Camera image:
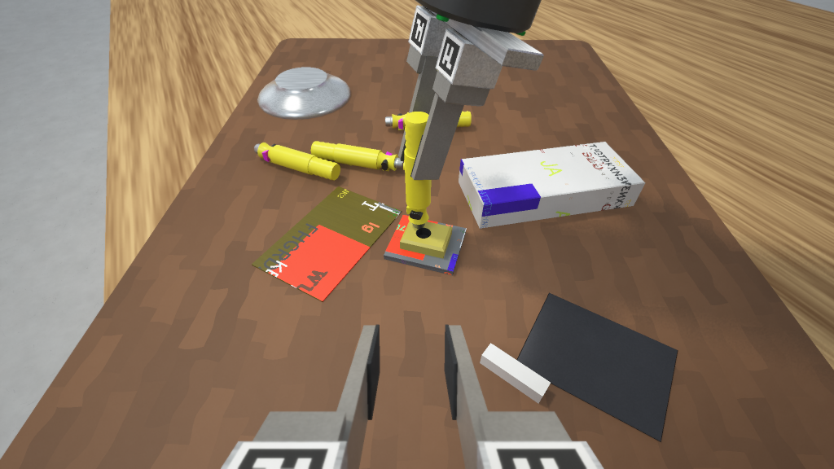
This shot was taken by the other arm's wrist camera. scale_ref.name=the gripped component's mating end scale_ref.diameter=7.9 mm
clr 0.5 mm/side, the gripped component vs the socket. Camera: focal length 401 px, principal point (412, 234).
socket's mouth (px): (423, 233)
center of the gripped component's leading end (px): (418, 224)
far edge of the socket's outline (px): (423, 227)
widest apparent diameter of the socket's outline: 15 px
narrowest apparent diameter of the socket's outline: 10 px
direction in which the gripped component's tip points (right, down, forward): [0.02, 0.72, 0.70]
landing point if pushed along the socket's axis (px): (418, 225)

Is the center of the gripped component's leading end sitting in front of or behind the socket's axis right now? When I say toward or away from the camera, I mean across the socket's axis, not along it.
behind

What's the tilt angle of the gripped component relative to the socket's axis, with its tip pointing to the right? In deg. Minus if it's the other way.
+1

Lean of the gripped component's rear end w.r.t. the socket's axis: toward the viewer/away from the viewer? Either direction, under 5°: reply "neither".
neither

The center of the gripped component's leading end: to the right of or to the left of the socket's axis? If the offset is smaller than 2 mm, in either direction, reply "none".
left
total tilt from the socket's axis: 2°
